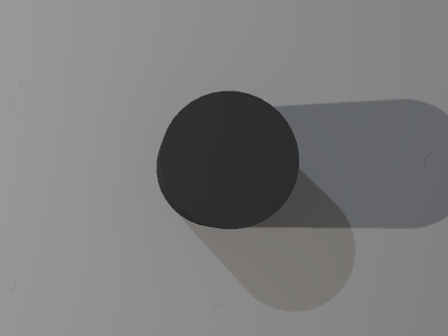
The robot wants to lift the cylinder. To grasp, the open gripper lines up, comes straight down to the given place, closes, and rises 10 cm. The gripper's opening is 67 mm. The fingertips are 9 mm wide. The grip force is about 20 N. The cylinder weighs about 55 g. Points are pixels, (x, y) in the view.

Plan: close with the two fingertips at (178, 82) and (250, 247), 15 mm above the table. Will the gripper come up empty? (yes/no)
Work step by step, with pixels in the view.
Way in: clear.
The fingers overlap it by 20 mm from their tips.
Width at the pads: 46 mm
Once gripped, the pads press on it head-on.
Weight: about 55 g
Center of mass: (221, 164), 2 mm horizontally from the middle of where it's gripped
The pads can hold that.
Answer: no
